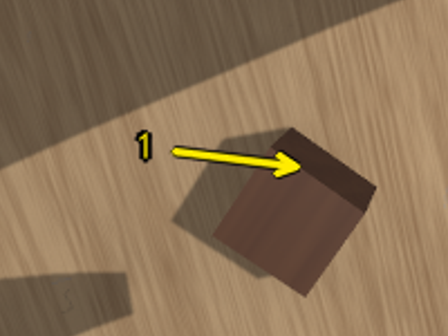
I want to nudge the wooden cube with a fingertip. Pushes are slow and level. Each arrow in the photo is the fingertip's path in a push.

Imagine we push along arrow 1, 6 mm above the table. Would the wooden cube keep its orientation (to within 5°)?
No
